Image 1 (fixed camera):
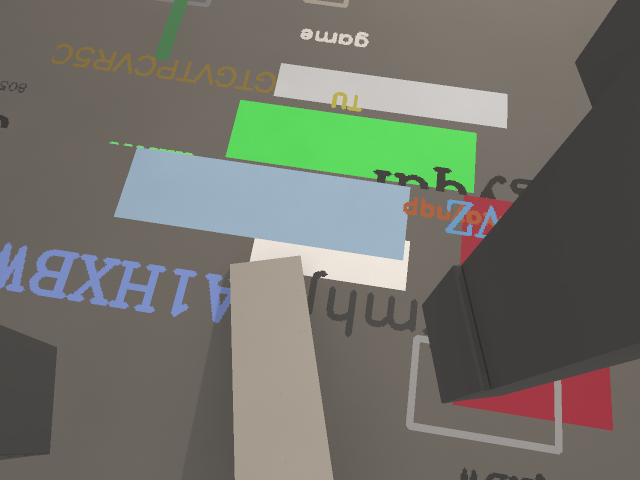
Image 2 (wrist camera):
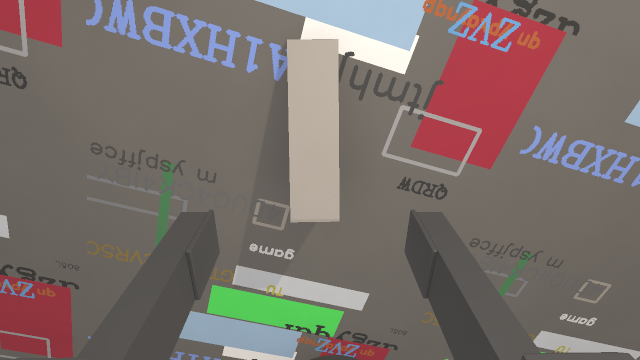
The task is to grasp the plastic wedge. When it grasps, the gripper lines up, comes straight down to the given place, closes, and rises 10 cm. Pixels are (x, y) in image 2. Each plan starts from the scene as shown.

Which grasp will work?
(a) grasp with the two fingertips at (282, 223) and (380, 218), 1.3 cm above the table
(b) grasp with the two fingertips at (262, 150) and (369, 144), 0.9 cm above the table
(b)
